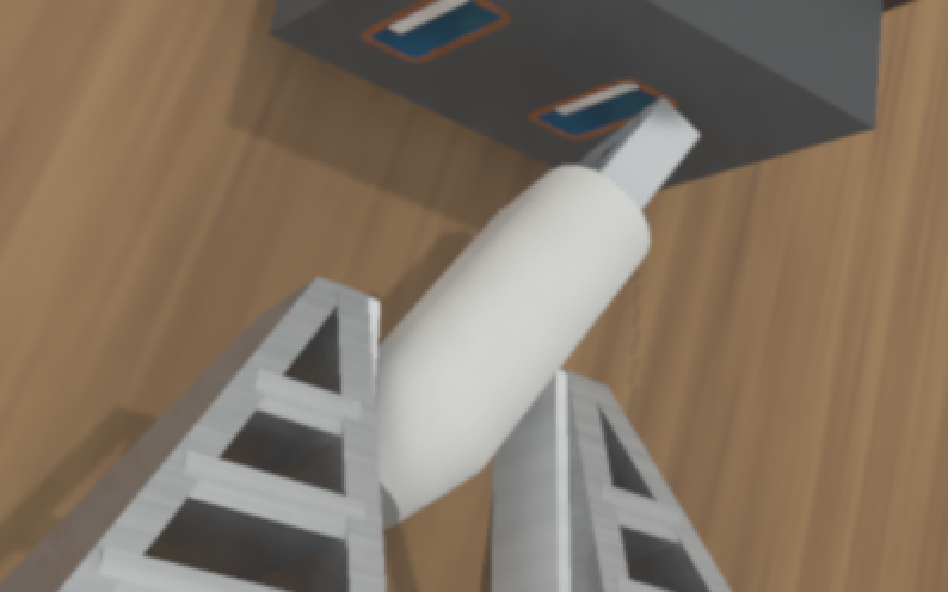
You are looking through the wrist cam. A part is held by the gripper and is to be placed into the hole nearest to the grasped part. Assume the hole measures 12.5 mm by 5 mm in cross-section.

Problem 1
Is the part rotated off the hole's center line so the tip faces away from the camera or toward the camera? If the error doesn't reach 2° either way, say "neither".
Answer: Away
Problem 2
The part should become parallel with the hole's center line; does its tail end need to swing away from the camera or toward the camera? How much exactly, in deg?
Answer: 23° away
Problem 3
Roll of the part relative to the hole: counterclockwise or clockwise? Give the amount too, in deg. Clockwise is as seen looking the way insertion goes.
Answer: 13° counterclockwise
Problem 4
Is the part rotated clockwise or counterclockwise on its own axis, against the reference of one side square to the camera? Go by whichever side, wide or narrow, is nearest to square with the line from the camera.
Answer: Clockwise
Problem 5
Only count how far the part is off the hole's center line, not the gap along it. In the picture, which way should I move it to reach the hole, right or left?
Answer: left
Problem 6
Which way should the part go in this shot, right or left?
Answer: It should go left.
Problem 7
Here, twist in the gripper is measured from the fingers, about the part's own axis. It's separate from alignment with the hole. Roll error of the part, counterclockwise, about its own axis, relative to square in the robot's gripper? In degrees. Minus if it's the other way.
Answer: 13
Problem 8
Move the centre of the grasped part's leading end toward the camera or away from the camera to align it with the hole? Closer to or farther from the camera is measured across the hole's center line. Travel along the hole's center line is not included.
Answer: Away
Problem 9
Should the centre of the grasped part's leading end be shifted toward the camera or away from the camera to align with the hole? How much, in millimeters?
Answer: 4.6 mm away
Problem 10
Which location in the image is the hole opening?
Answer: (600, 110)
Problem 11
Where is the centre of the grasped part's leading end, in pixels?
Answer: (642, 145)
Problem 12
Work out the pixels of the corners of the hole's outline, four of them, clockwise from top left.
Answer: (533, 116), (628, 81), (671, 103), (574, 137)
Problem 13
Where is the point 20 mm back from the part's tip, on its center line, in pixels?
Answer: (516, 297)
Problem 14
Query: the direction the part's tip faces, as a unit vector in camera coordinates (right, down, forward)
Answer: [0.55, -0.55, 0.63]
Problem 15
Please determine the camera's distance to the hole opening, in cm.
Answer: 13.1 cm
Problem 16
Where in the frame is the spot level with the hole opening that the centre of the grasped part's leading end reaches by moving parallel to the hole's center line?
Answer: (648, 93)
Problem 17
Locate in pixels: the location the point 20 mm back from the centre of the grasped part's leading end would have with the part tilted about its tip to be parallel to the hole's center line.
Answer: (612, 377)
